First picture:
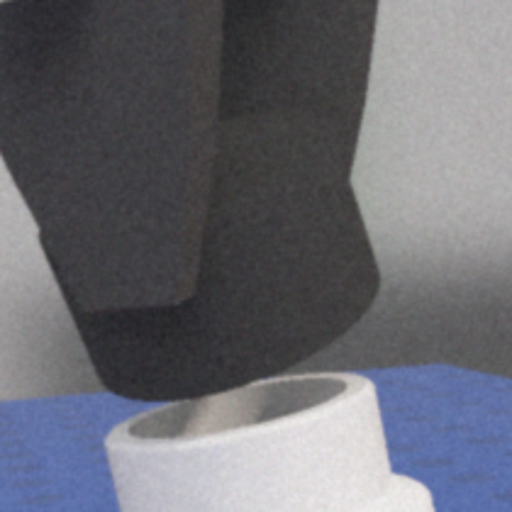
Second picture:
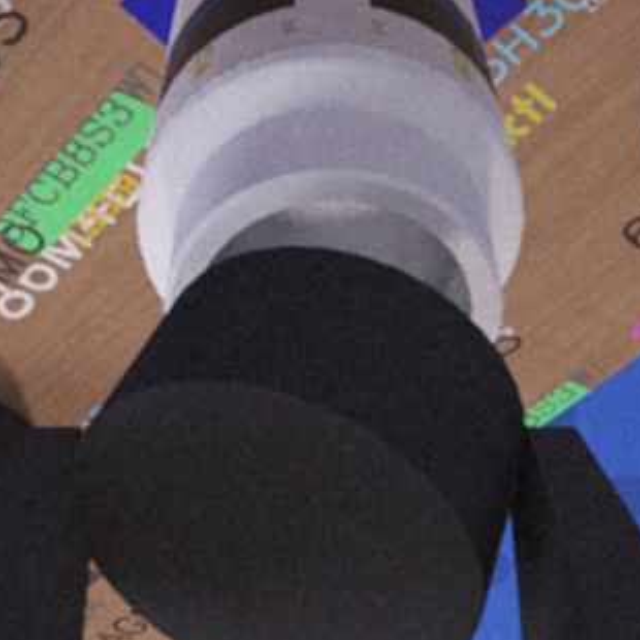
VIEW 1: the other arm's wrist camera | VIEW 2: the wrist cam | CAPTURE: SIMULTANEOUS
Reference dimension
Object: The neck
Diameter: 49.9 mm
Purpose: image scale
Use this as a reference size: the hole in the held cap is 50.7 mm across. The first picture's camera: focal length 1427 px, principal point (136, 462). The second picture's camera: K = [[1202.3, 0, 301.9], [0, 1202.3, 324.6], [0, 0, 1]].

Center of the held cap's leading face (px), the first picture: (236, 321)
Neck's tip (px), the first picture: (236, 407)
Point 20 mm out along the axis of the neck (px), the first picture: (214, 300)
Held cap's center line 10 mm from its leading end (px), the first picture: (217, 272)
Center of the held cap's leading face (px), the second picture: (334, 407)
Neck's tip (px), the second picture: (333, 318)
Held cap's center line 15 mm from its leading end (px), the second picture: (300, 480)
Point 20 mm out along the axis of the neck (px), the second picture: (336, 410)
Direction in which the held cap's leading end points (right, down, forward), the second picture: [0.31, -0.58, 0.75]
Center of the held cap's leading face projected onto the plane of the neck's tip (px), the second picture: (332, 337)
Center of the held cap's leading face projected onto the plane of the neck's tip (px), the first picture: (254, 405)
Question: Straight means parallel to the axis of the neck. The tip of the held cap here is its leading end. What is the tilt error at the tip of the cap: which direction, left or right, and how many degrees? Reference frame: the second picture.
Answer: Right, 18°
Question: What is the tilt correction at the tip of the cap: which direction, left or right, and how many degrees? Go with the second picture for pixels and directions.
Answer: Left, 18°
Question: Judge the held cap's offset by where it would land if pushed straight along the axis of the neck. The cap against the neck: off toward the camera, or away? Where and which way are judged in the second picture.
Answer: away
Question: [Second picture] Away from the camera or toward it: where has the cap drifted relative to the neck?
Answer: Away from it
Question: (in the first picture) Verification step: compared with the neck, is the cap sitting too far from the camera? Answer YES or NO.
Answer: NO
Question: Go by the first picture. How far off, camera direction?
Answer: 1.6 mm too close to the camera.
